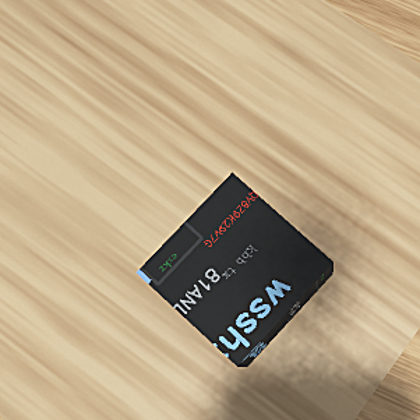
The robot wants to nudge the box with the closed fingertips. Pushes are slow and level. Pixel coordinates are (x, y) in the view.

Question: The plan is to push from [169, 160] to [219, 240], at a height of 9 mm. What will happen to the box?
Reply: It slides along with almost no turn.

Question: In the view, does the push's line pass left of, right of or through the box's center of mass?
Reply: Through it

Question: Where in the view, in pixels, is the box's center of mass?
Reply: [240, 273]

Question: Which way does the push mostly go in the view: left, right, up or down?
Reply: down
